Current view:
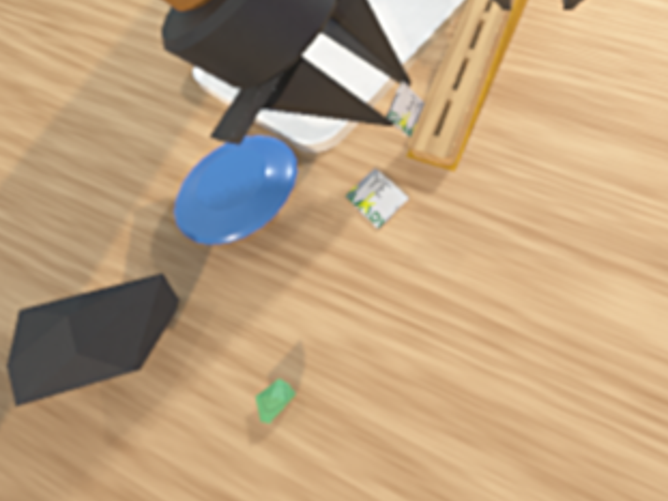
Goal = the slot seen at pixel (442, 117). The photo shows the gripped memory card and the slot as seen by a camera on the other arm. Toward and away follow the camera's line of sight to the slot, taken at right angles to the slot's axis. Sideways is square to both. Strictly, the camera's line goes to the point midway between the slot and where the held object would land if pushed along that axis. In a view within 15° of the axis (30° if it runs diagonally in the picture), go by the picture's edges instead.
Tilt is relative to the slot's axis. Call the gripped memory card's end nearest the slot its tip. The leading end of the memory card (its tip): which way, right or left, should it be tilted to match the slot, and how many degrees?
Left, 10°

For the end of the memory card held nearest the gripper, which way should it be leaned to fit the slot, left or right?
right

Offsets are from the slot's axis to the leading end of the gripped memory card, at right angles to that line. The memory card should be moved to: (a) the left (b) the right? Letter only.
b

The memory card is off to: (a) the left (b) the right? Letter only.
a

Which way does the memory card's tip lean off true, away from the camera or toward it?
Toward

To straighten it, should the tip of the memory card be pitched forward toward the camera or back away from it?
The tip should be pitched back away from the camera.

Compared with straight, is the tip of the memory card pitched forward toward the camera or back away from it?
The tip is pitched forward toward the camera.
